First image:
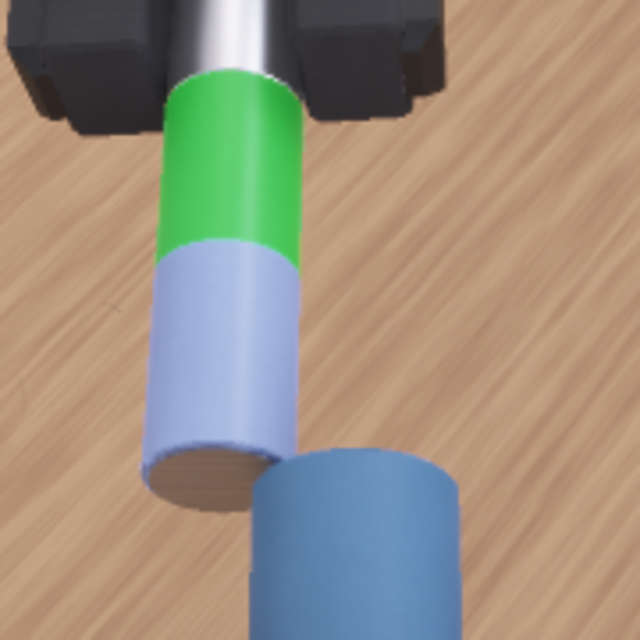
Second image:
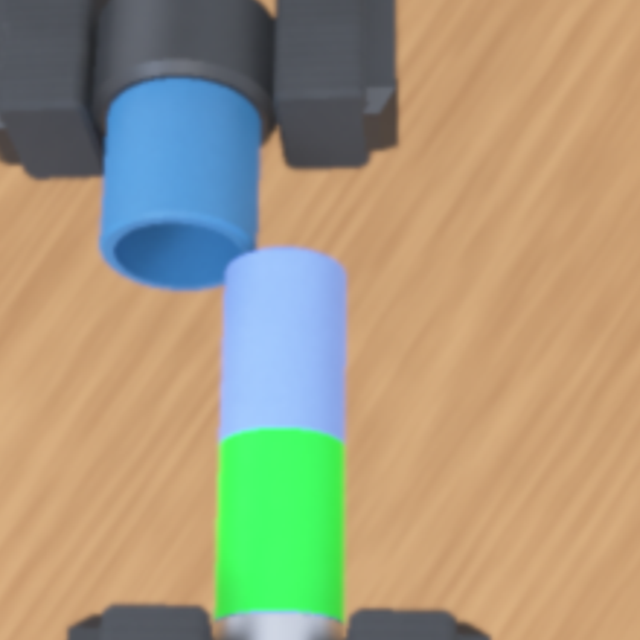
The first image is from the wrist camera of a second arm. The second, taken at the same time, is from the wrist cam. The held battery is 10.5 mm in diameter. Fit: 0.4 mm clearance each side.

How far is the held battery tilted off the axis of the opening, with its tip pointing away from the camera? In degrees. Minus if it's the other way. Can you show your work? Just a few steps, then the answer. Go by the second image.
Tip at [285, 271]
30 mm back along its center line: [279, 609]
If it were straight, that would be at [279, 604]
The difference has a component of 5.5 px farther from the camera
At about 3.38 px/mm, that's 5.5 / 3.38 = 1.6 mm
Its tail end leans asin(1.6 / 30) = 3° that way, so its tip points closer to the camera
Answer: -3
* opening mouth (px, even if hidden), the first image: [355, 488]
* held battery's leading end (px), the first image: [218, 482]
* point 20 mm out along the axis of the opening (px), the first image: [355, 232]
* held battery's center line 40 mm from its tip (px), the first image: [238, 26]
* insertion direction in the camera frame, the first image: [0.00, 0.91, -0.42]
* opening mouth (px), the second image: [178, 255]
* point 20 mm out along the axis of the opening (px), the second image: [167, 470]
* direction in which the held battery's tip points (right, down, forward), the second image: [0.02, -0.95, 0.31]
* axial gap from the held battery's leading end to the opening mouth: 1.1 mm
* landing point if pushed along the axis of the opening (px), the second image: [285, 260]
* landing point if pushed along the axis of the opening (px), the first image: [217, 497]
